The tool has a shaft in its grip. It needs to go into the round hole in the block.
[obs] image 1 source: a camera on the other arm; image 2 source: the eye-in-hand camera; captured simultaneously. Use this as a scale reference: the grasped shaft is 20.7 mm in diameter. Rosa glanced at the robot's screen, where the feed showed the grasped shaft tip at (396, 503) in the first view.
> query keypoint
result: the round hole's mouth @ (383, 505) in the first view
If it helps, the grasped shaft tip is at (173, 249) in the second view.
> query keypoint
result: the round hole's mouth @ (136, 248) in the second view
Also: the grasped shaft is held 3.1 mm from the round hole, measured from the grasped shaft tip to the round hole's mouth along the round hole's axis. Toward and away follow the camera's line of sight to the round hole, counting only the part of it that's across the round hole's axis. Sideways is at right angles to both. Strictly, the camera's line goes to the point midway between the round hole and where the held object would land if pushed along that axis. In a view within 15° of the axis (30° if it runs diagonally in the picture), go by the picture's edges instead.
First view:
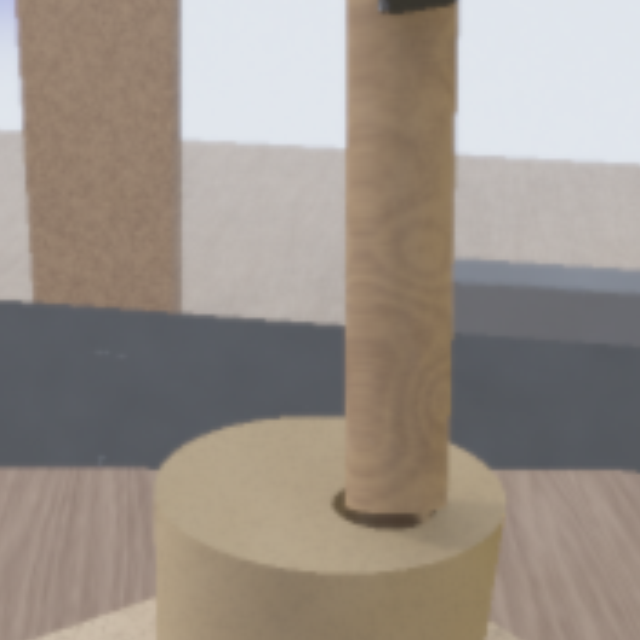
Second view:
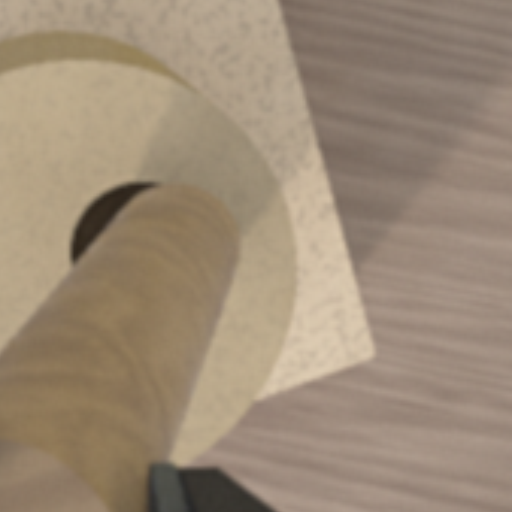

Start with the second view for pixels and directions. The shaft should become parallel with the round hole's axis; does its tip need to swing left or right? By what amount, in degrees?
Left, 14°
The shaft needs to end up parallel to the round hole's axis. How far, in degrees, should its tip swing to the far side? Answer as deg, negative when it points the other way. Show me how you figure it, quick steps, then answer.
Tip at (173, 249)
50 mm back along its center line: (116, 347)
If it were straight, that would be at (237, 361)
The difference has a component of 60.8 px to the near side
At about 7.73 px/mm, that's 60.8 / 7.73 = 7.9 mm
Its rear end leans asin(7.9 / 50) = 9° that way, so its tip points to the far side
Answer: -9
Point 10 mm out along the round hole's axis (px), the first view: (387, 461)
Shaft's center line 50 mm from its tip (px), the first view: (399, 248)
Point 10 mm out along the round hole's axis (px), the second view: (144, 265)
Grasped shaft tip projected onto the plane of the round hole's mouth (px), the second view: (171, 244)
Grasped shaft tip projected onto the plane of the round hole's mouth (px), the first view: (394, 517)
